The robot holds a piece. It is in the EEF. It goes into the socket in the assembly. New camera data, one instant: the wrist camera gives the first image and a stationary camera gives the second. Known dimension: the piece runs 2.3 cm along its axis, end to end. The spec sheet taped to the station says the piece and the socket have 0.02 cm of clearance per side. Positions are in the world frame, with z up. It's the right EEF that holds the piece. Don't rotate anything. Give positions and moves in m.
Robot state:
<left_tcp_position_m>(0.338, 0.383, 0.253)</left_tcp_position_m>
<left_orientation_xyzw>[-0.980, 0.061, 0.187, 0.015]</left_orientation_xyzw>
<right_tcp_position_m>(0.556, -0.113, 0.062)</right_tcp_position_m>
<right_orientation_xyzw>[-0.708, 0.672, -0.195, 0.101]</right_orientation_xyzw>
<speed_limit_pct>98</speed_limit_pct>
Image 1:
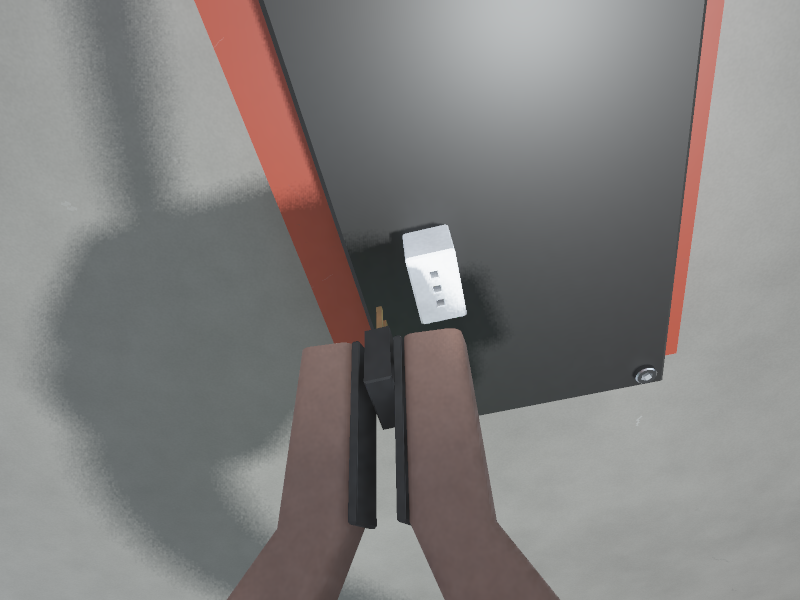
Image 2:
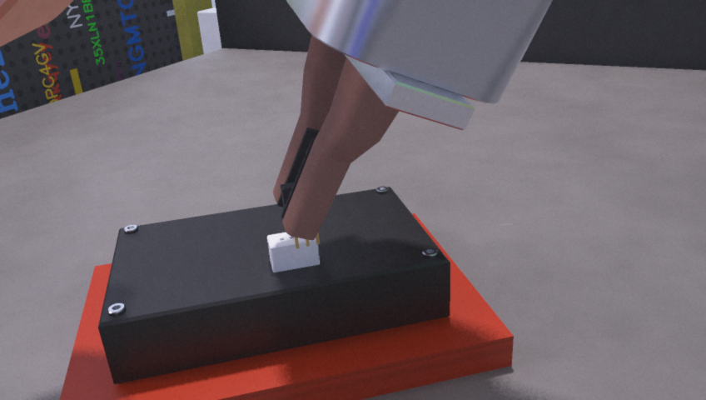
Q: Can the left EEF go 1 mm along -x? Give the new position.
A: (0.337, 0.383, 0.253)
